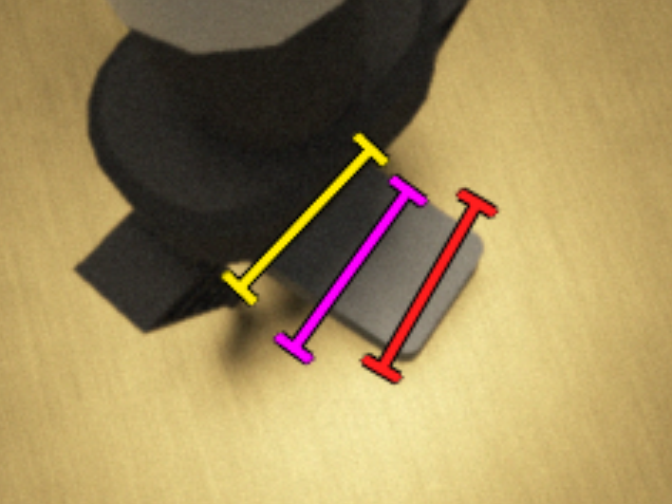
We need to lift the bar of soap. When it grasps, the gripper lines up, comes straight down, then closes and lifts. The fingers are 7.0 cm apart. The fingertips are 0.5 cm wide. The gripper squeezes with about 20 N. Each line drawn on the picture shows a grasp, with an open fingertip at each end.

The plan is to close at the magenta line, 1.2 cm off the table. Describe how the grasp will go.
It's held firmly, and lifts cleanly.
